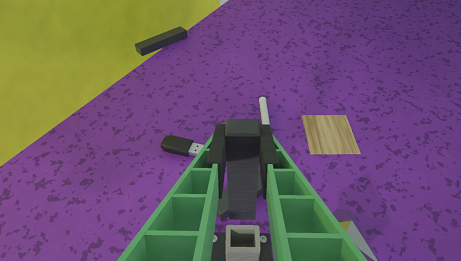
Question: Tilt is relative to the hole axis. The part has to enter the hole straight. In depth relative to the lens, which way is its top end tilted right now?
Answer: Away from the lens
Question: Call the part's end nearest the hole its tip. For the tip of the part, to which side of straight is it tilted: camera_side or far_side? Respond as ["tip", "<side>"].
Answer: ["tip", "camera_side"]
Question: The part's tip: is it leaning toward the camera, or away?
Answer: toward
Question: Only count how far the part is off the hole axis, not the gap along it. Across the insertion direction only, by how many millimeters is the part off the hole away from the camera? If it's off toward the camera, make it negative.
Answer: +7.3 mm
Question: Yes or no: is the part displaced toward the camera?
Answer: No
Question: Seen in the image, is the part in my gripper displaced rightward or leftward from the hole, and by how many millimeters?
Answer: Leftward, 1.0 mm
